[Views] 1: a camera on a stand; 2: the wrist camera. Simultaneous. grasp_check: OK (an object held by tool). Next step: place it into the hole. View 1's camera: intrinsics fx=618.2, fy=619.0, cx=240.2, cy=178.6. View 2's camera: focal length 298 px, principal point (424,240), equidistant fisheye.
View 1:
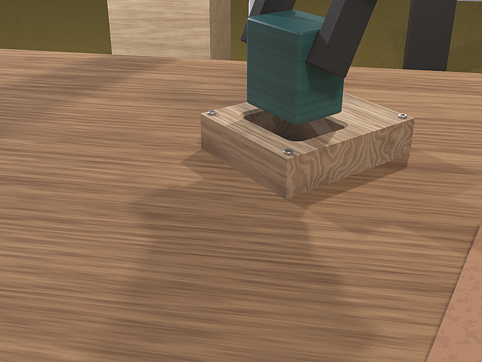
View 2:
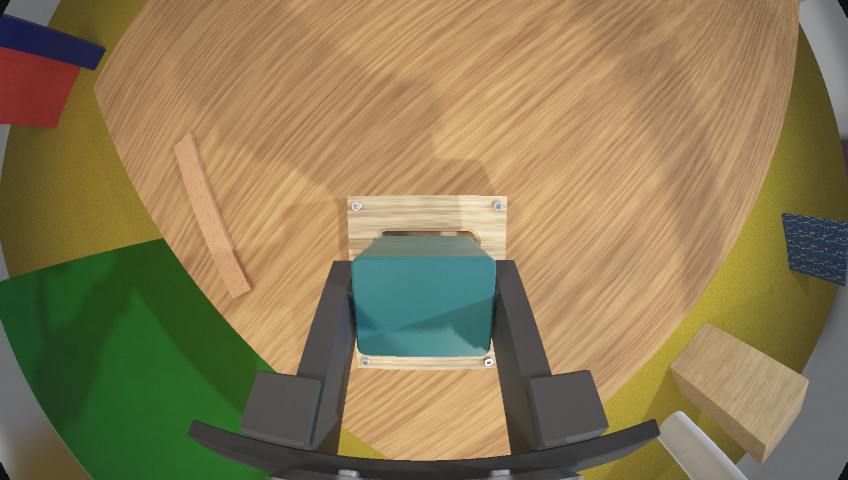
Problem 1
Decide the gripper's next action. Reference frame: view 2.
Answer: It's lined up and straight, so guide it straight in.
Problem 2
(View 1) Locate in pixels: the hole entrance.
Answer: (292,119)
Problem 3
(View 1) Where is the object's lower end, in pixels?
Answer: (293,107)
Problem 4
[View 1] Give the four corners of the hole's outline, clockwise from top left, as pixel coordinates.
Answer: (239,114), (291,101), (348,125), (295,141)
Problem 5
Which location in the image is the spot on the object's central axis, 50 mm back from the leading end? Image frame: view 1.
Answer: (296,27)
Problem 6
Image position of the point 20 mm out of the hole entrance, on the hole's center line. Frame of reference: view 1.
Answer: (294,89)
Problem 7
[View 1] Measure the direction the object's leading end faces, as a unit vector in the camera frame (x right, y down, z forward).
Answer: [0.00, 0.89, 0.46]
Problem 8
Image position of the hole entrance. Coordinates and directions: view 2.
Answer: (426,270)
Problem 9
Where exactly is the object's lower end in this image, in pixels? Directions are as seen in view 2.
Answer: (424,272)
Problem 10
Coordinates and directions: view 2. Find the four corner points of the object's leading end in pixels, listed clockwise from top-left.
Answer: (377,237), (471,237), (468,304), (380,304)
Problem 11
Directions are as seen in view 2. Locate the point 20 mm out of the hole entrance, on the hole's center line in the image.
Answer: (427,280)
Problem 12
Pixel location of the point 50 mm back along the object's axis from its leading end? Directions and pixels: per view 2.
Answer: (423,306)
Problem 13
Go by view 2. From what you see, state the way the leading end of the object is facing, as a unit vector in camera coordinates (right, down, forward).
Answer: [0.01, -0.15, 0.99]
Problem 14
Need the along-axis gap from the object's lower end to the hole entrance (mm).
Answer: 9 mm
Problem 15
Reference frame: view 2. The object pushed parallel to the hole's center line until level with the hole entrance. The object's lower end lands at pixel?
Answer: (424,268)
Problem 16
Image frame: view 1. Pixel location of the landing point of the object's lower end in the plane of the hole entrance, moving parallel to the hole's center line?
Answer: (292,120)
